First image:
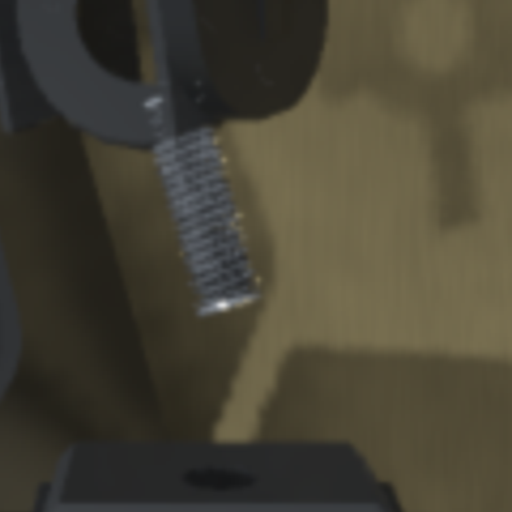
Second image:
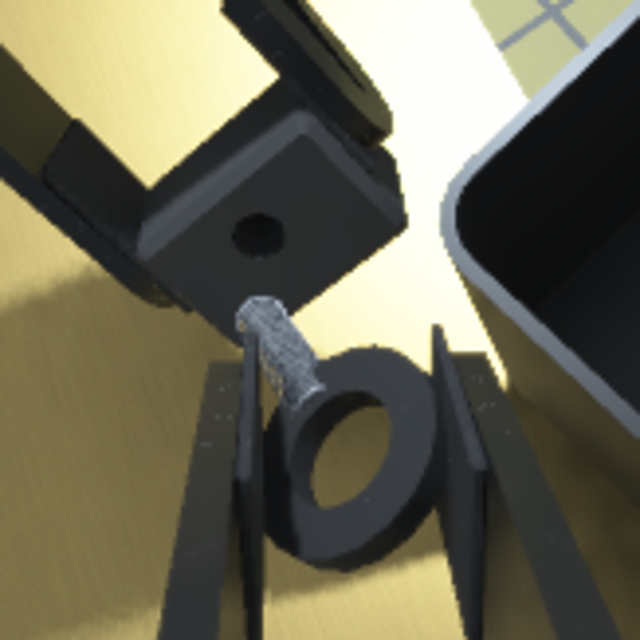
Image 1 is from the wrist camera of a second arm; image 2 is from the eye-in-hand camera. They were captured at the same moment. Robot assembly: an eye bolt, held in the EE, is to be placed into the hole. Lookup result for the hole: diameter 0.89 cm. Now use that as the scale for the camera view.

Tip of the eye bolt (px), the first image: (231, 306)
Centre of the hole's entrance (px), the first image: (219, 477)
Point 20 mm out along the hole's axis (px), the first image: (221, 308)
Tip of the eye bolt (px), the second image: (258, 316)
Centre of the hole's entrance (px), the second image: (259, 237)
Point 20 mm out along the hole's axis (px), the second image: (258, 307)
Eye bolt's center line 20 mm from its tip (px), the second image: (309, 393)
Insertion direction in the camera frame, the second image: [-0.02, -0.56, 0.83]
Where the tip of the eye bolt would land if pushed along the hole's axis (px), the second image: (259, 245)
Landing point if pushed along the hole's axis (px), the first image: (228, 474)
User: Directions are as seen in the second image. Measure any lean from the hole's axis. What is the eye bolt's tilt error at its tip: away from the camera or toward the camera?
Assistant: The tip is off by 2° away from the camera.
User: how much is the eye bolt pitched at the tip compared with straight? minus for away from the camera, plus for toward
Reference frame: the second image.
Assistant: -2°
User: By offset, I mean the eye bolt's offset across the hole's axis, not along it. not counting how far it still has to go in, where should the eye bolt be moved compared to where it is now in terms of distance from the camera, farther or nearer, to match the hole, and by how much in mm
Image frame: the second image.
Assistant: nearer, 1.7 mm
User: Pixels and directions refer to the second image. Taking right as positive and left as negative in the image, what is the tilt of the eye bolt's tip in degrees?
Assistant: -21°
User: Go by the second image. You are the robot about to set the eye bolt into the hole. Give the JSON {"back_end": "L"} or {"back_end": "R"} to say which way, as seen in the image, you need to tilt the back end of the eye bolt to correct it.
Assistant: {"back_end": "L"}
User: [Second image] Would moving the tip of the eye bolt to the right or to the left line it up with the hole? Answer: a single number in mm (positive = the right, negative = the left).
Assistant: -0.1
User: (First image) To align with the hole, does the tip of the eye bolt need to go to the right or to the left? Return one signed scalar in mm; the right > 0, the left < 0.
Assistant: -1.0
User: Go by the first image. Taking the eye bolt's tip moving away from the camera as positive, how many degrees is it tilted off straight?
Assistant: -12°
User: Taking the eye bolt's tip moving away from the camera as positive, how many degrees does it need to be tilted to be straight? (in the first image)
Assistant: 12°
